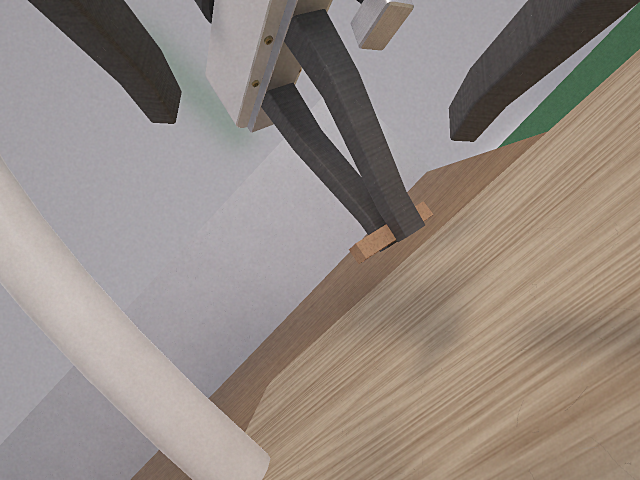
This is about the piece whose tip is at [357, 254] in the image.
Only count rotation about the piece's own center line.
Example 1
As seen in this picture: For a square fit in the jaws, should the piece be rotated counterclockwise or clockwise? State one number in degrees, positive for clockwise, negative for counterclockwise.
4
